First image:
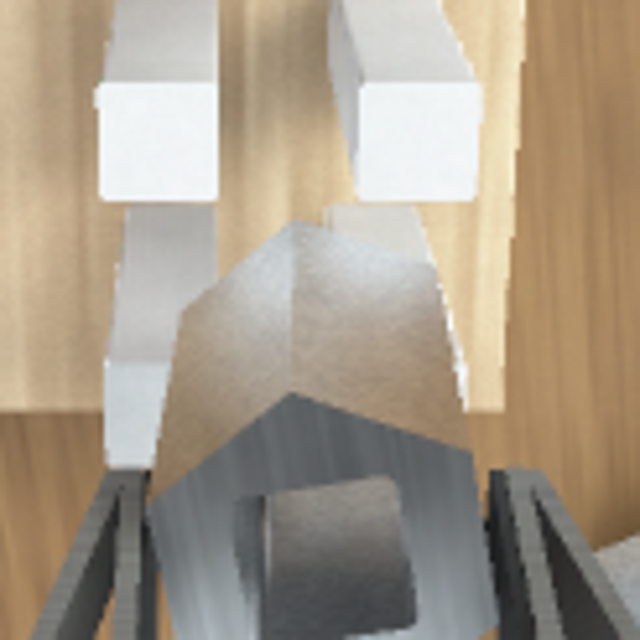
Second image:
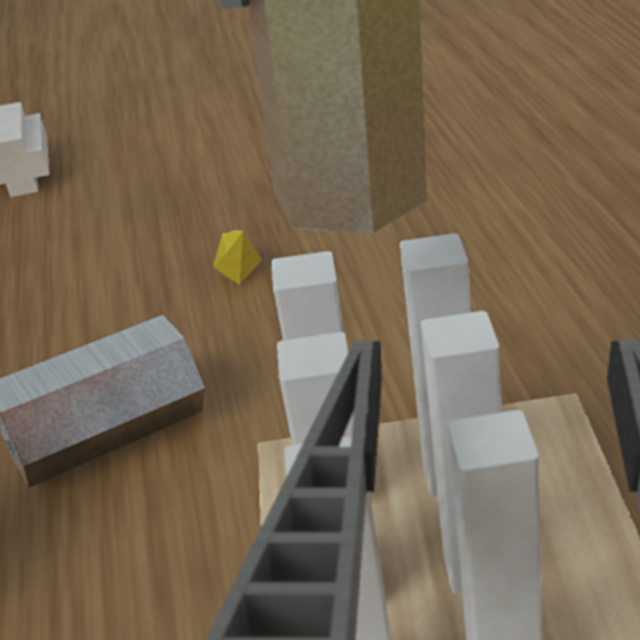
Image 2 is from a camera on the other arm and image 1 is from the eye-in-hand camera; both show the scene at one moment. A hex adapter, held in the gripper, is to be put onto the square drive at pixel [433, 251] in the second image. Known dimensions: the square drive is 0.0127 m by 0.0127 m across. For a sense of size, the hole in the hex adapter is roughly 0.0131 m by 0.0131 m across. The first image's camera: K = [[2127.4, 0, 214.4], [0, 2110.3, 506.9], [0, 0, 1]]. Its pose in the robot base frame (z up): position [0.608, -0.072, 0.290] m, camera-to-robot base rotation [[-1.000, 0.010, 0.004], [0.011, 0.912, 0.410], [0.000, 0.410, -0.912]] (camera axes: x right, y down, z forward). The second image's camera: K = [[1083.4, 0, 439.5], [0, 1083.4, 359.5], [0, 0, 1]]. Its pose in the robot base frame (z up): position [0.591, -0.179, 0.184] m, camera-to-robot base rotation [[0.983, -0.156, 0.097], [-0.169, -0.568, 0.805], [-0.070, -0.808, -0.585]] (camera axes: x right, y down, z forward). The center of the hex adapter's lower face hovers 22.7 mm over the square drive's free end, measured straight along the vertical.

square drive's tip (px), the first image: (161, 415)
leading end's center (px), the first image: (320, 357)
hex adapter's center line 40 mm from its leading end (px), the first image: (323, 516)
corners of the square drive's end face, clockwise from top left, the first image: (103, 362), (219, 362), (219, 468), (105, 468)
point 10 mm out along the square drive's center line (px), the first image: (159, 450)
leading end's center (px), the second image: (349, 197)
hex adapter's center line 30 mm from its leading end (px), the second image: (335, 38)
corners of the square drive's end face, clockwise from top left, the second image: (399, 241), (457, 233), (468, 262), (407, 271)
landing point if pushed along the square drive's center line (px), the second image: (363, 301)
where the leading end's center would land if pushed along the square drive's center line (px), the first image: (311, 285)
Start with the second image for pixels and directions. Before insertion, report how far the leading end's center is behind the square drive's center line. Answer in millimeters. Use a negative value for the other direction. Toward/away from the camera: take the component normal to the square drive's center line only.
-16.5
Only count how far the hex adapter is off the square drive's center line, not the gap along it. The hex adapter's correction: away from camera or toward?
Away from the camera.
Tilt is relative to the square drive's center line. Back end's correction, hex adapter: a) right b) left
b
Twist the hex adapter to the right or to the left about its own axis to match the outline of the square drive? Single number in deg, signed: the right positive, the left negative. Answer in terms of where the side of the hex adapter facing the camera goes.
-11
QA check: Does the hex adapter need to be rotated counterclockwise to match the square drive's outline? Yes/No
No
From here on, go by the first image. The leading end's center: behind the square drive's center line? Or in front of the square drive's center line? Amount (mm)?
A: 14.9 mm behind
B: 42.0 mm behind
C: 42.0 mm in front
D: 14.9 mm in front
D
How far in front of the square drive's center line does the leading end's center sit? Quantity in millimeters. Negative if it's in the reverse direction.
+14.9
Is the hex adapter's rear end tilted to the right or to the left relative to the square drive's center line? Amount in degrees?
left, 2°
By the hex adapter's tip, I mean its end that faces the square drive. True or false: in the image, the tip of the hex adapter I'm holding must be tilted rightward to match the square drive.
False
